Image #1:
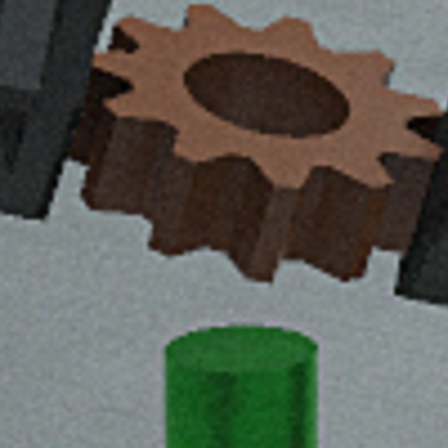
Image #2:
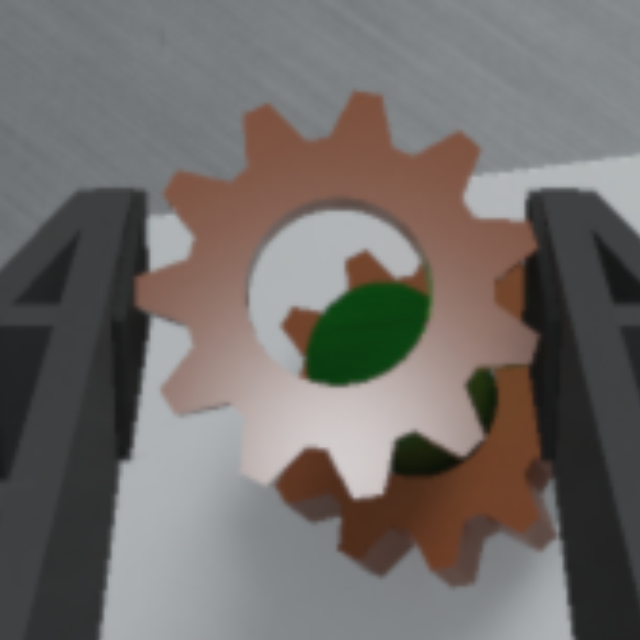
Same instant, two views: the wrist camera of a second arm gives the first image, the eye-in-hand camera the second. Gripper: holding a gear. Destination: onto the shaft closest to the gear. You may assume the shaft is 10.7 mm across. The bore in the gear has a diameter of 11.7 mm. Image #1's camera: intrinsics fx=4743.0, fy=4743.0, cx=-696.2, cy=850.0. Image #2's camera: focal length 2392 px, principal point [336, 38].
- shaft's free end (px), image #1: [240, 348]
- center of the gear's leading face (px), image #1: [240, 188]
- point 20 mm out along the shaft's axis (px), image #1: [238, 73]
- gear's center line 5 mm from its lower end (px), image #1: [257, 126]
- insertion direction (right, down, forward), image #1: [0.08, 0.91, 0.40]
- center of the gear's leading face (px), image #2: [338, 299]
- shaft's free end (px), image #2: [379, 355]
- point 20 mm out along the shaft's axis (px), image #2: [303, 274]
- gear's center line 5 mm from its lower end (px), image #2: [339, 294]
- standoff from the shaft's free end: 11.5 mm
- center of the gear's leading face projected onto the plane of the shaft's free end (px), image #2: [380, 344]
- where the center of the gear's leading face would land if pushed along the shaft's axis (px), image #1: [240, 345]

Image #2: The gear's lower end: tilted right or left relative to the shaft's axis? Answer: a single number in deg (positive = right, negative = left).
-14

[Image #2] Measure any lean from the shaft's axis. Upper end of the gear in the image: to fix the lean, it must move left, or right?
left

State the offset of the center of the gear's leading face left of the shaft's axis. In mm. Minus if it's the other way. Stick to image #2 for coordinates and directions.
-0.1

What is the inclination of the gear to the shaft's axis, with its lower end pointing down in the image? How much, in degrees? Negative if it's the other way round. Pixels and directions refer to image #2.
-12

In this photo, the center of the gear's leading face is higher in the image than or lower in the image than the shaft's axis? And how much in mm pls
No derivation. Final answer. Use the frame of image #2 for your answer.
higher, 0.8 mm

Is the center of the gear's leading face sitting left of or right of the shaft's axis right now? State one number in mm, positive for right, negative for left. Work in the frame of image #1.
0.1

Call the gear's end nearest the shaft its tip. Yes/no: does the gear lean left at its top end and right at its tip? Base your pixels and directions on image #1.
no

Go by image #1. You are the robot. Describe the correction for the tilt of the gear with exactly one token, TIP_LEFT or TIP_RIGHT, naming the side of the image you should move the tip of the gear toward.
TIP_RIGHT
